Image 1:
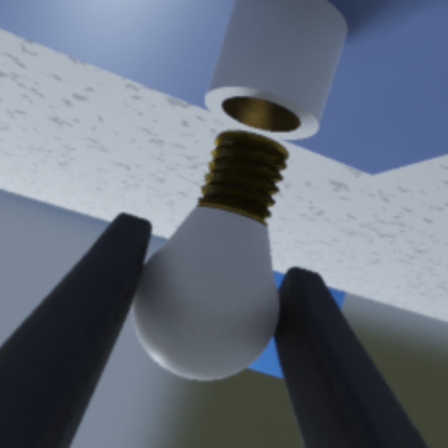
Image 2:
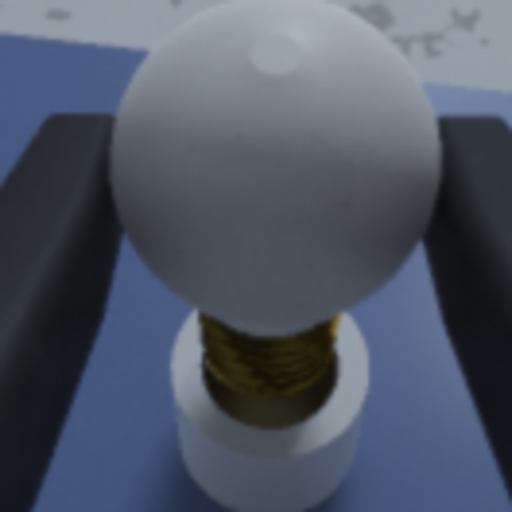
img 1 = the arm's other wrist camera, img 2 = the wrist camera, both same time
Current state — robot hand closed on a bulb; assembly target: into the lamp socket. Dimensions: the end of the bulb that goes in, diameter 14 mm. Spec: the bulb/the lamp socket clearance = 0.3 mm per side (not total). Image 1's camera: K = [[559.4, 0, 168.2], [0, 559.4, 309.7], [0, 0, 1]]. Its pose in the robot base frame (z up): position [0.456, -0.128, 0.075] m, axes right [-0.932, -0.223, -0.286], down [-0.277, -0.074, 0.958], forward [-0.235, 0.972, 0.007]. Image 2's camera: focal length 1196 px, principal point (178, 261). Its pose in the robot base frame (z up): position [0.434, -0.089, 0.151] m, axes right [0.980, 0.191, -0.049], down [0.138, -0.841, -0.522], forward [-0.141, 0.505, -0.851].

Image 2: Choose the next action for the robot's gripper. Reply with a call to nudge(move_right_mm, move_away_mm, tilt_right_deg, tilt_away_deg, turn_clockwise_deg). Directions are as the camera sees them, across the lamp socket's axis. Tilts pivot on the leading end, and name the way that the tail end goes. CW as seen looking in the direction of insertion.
nudge(0.3, -0.1, 0, 0, 0)
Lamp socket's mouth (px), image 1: (260, 115)
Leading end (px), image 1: (253, 144)
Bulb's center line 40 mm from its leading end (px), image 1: (189, 359)
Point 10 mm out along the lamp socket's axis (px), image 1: (244, 169)
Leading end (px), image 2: (268, 340)
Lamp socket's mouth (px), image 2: (269, 365)
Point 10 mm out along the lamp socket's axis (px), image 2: (271, 319)
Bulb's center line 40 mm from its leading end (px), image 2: (276, 83)
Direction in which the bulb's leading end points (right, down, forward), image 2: [0.05, 0.52, 0.85]
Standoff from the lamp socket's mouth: 5 mm
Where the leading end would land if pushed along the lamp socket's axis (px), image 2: (267, 364)
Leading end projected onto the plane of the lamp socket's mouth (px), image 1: (261, 116)
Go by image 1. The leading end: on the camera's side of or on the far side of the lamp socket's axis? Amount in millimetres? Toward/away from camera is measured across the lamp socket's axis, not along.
0 mm
